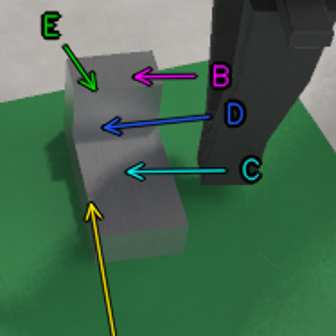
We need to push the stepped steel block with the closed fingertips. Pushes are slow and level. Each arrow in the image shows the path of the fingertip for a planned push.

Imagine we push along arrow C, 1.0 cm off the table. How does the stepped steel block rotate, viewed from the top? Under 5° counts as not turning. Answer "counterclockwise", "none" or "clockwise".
clockwise
